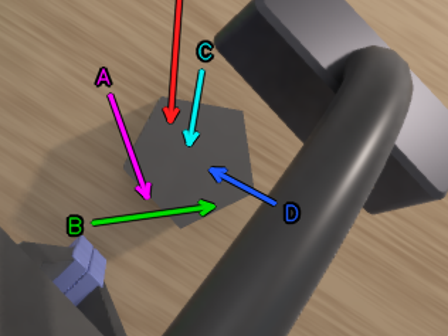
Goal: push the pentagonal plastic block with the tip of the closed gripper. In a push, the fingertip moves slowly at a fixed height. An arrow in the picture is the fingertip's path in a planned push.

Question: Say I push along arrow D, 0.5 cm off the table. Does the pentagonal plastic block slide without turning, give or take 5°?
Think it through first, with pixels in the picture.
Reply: The push goes from [274, 203] to [211, 169].
In the picture, it goes mostly left.
The center of mass is at [189, 157].
The push's line passes through the center of mass.
Pushing left, through the center of mass, slides it with almost no turn.
Answer: Yes
